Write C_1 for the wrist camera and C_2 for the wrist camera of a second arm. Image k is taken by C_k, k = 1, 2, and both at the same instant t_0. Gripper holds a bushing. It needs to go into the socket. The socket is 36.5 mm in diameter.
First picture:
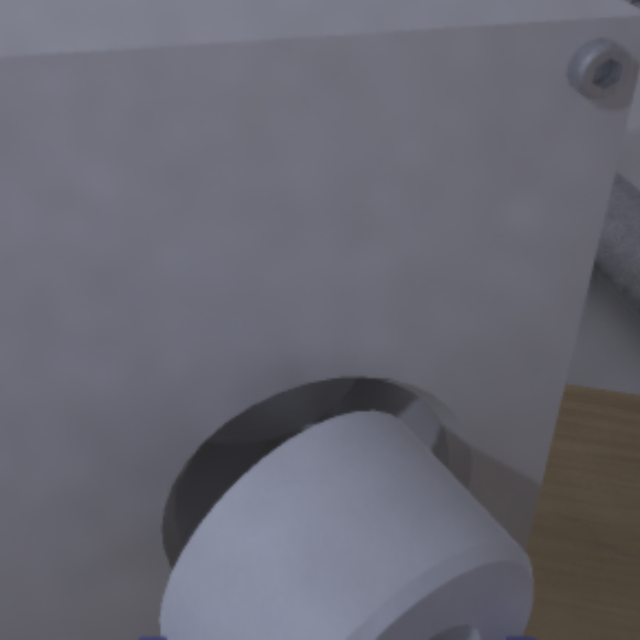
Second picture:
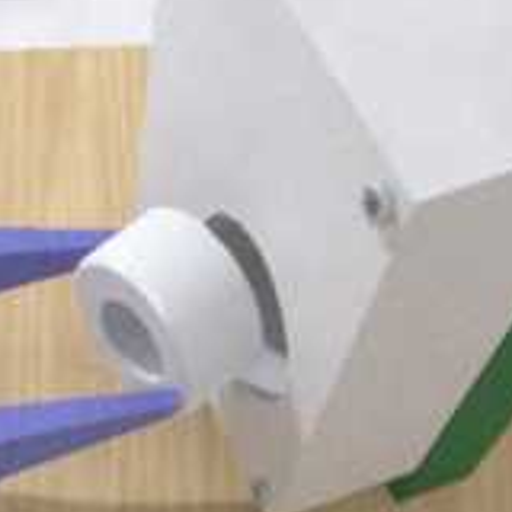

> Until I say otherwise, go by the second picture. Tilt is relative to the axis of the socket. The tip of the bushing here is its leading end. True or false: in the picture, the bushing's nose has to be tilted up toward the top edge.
False

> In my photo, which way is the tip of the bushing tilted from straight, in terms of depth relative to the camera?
Away from the camera

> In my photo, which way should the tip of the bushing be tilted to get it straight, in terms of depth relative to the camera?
Toward the camera

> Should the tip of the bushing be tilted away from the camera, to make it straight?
No

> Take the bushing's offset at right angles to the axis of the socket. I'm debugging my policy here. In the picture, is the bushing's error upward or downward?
Upward

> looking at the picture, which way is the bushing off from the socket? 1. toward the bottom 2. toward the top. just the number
2
